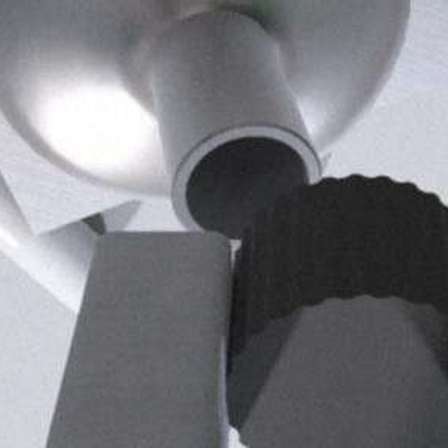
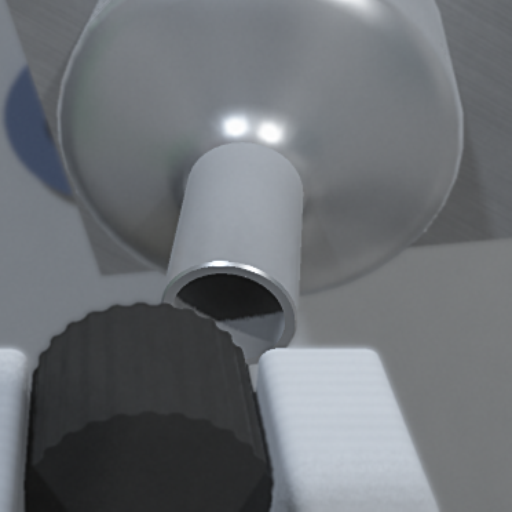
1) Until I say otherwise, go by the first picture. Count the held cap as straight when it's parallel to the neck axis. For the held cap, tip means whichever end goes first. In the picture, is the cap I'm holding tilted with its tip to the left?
No
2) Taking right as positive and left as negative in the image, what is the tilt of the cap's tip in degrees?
12°
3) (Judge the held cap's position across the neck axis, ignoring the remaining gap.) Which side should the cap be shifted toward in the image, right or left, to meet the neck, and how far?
Left, 5.7 mm
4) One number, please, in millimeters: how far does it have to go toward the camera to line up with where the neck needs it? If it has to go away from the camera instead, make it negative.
+2.1 mm
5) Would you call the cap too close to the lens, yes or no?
No
